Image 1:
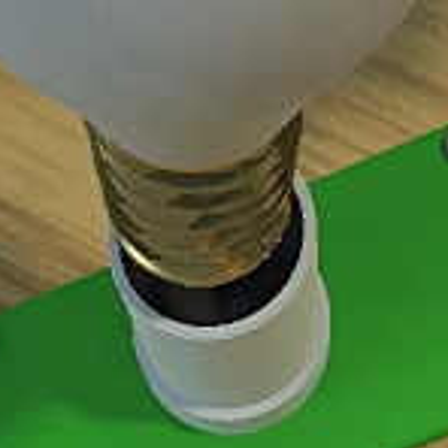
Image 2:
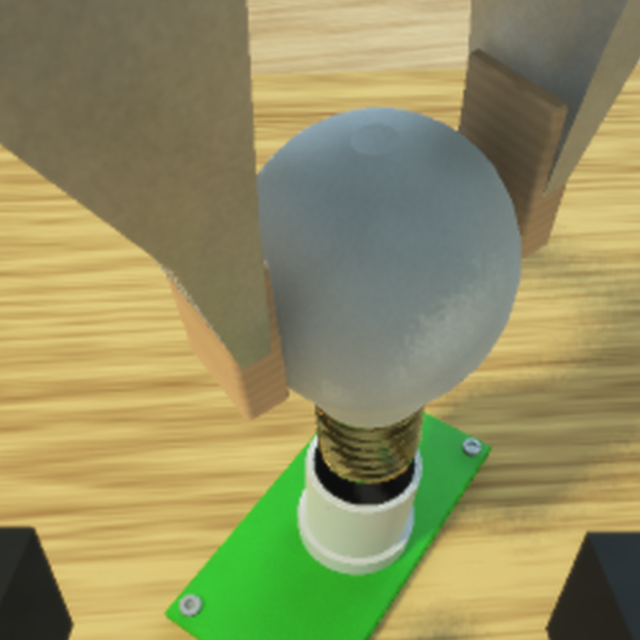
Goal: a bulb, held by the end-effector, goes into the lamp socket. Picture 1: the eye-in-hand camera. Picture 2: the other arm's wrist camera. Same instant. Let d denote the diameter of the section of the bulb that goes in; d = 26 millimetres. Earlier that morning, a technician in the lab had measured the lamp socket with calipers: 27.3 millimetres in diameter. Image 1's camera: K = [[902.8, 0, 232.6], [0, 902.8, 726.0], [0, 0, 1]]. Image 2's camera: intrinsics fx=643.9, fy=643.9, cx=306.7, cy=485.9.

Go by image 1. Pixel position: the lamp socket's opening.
(210, 234)
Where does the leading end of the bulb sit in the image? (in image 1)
(198, 198)
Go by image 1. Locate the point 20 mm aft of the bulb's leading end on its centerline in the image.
(192, 90)
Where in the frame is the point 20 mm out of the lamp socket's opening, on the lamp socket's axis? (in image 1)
(189, 142)
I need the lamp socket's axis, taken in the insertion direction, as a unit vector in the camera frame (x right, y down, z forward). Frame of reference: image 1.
[0.10, 0.02, 0.99]
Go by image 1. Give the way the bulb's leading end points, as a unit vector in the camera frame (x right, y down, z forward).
[0.00, 0.03, 1.00]
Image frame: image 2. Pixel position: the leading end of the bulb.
(368, 441)
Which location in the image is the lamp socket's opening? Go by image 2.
(364, 461)
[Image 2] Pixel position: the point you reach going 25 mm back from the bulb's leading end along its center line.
(369, 381)
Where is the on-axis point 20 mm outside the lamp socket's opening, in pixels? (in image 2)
(371, 415)
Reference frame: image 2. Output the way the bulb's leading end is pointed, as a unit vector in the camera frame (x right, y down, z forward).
[0.07, 0.47, 0.88]
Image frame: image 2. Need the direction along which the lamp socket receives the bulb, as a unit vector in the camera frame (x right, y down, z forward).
[-0.01, 0.53, 0.85]
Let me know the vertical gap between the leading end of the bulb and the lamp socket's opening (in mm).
9
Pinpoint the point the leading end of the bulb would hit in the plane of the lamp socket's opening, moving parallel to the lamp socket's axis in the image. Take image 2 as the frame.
(365, 460)
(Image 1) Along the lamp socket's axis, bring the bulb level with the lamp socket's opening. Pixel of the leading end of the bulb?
(207, 235)
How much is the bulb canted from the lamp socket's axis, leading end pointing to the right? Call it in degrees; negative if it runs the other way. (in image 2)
4
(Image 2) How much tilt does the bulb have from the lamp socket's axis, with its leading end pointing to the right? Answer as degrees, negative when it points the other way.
4
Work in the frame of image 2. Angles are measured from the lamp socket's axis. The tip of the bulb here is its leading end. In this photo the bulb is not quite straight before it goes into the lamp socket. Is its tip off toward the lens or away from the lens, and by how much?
Away from the lens, 5°
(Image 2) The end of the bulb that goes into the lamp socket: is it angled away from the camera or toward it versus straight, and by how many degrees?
Away from the camera, 5°
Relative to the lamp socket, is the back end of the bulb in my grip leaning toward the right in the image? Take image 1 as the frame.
Yes
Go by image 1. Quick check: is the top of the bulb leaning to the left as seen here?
No.
